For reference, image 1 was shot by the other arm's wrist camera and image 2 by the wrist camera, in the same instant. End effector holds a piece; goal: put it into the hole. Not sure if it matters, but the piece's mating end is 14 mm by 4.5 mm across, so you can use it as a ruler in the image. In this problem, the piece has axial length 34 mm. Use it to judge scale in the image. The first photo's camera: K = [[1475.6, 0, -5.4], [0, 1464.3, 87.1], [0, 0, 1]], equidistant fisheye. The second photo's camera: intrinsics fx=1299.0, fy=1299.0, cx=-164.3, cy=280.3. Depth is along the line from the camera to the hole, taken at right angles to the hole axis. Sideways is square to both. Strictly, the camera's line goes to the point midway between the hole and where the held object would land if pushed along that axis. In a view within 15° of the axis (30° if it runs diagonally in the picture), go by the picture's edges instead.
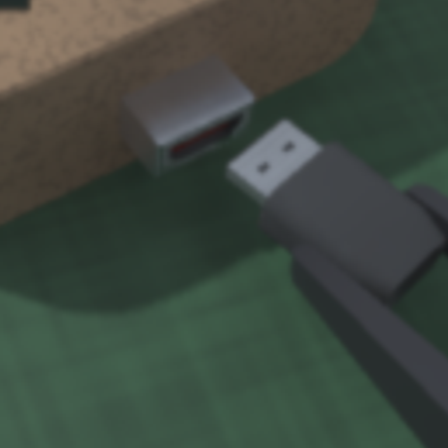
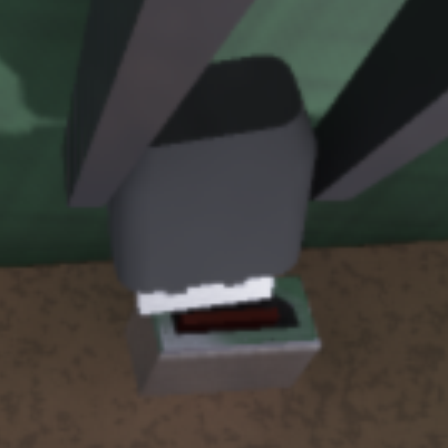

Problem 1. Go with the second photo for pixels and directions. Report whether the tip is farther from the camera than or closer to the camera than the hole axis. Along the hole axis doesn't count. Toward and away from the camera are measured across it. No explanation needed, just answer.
closer
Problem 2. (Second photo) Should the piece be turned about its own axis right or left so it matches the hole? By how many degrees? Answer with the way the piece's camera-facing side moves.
right, 2 deg
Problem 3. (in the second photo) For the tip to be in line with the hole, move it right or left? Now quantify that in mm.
right, 4.2 mm
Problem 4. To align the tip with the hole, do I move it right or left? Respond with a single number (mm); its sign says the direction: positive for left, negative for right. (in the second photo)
-4.2
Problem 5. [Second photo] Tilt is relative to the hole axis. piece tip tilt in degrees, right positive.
11
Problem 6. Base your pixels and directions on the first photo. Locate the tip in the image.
(254, 150)
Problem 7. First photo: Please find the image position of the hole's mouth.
(205, 138)
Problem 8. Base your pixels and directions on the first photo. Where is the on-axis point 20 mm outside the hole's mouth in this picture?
(277, 225)
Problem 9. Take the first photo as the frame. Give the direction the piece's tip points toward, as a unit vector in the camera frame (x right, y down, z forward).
[-0.68, -0.57, 0.47]
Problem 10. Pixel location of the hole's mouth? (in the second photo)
(232, 312)
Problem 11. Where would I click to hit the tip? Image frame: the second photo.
(200, 289)
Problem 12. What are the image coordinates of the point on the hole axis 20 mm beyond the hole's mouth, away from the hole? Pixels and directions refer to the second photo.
(287, 215)
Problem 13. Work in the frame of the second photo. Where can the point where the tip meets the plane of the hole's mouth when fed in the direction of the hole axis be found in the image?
(187, 316)
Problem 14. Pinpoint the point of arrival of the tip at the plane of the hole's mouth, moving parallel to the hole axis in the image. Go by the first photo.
(232, 125)
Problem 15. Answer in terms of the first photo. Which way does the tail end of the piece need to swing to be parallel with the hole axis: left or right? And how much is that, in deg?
left, 11 deg
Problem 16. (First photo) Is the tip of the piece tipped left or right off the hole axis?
left
